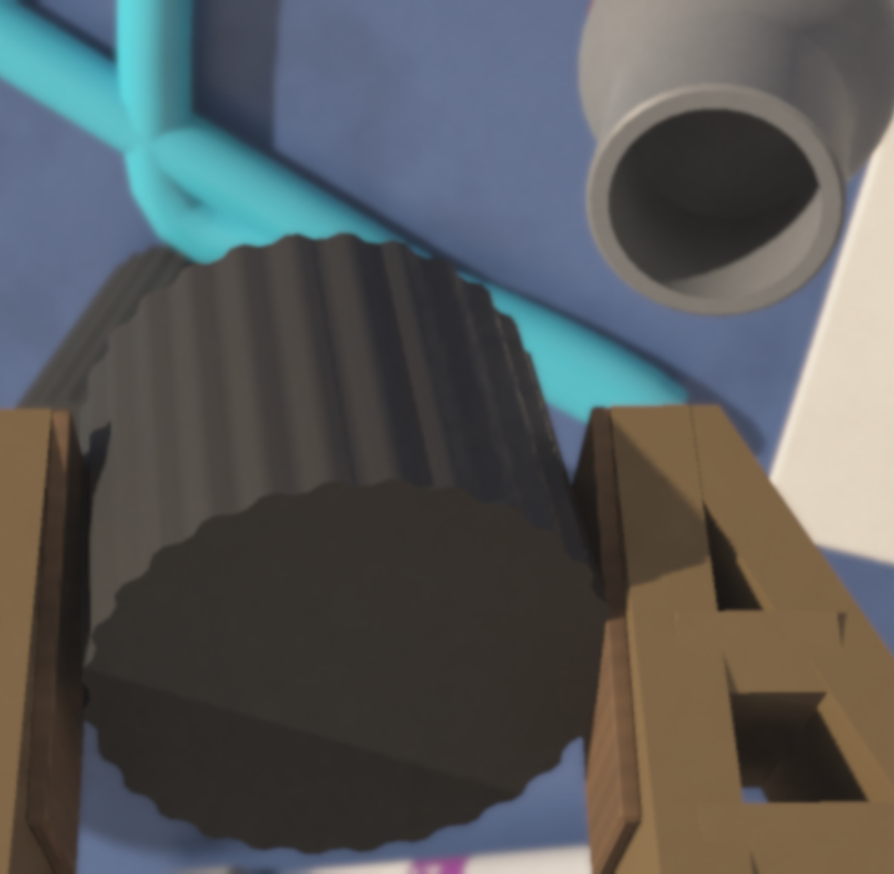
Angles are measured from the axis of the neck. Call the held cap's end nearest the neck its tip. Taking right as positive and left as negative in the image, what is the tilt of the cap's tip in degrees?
-21°

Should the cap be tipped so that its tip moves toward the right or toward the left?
Its tip should move toward the right.

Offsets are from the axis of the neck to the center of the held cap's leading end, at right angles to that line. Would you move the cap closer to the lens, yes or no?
Yes

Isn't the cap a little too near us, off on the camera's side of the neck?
No

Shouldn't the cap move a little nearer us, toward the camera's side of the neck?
Yes

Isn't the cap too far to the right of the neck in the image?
No

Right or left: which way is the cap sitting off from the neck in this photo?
left

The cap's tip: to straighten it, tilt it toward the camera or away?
Away, by 2°.

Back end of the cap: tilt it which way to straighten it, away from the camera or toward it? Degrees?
Toward the camera, 2°
